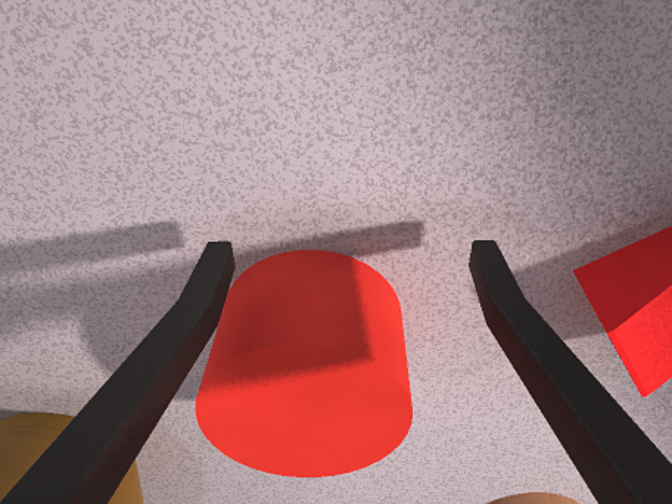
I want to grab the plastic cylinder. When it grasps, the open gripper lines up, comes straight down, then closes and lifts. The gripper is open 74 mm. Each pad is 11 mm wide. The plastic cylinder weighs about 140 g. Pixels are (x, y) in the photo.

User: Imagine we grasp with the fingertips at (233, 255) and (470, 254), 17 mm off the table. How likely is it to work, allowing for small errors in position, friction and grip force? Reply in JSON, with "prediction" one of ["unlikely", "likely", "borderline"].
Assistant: {"prediction": "unlikely"}
